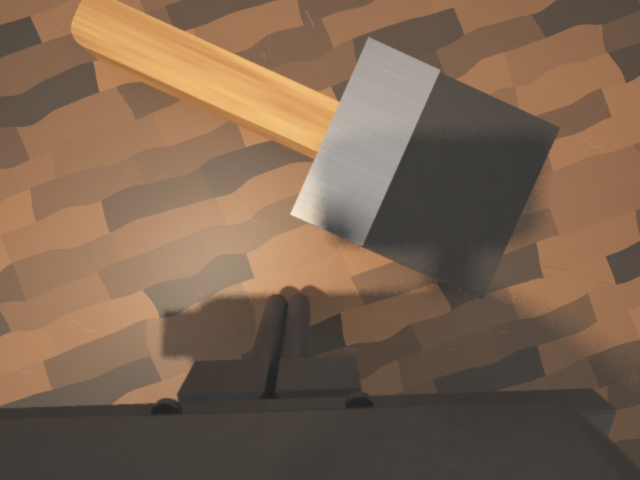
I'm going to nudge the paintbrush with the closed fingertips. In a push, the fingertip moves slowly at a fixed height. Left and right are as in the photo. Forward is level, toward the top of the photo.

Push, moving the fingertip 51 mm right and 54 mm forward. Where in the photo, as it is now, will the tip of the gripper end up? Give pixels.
[433, 158]

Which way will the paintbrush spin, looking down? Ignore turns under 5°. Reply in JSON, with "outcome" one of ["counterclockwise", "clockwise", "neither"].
{"outcome": "counterclockwise"}

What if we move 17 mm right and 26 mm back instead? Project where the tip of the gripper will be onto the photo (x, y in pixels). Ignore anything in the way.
[337, 383]

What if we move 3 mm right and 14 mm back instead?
[298, 352]

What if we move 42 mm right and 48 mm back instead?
[408, 444]

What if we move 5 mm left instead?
[276, 312]
